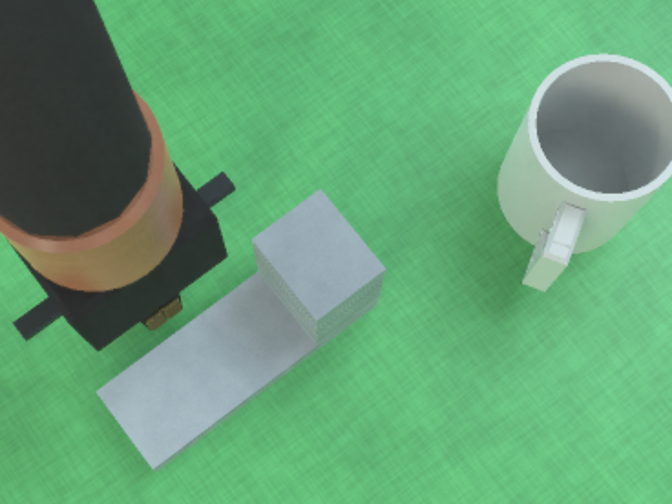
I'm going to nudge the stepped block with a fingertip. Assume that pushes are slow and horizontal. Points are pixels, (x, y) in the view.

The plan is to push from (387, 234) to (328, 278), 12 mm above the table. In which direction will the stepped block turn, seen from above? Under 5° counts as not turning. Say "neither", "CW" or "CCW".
neither

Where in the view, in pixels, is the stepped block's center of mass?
(278, 309)

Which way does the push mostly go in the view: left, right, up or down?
left
